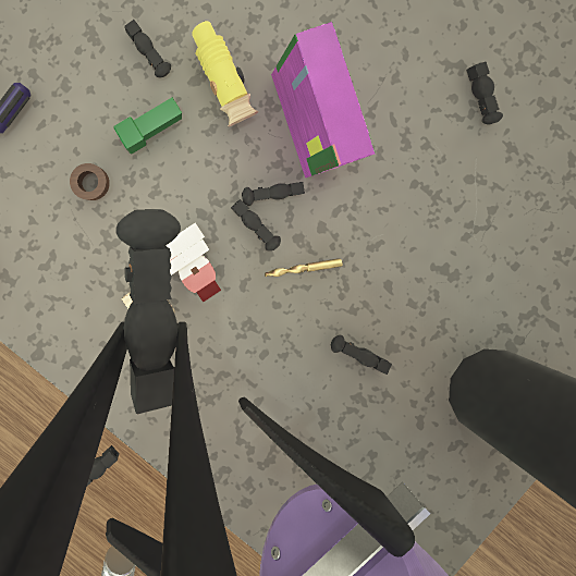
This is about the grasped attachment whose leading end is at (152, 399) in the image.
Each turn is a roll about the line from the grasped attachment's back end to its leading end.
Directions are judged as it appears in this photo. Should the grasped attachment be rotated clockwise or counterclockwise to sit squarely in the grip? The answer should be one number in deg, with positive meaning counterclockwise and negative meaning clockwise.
-20
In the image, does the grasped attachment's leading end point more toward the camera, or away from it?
away
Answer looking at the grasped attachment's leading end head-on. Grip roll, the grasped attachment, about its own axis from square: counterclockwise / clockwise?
clockwise
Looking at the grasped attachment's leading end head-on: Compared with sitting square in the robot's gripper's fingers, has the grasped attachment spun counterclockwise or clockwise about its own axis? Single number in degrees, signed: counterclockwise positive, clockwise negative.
-20
